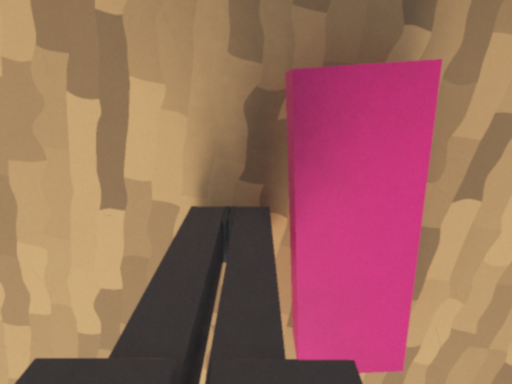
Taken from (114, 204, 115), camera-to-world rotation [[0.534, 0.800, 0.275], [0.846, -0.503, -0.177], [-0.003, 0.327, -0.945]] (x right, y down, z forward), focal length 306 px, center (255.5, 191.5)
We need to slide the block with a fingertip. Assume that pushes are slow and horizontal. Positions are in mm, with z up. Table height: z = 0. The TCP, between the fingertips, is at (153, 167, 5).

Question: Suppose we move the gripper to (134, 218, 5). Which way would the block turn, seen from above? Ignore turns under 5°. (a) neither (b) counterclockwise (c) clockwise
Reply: c
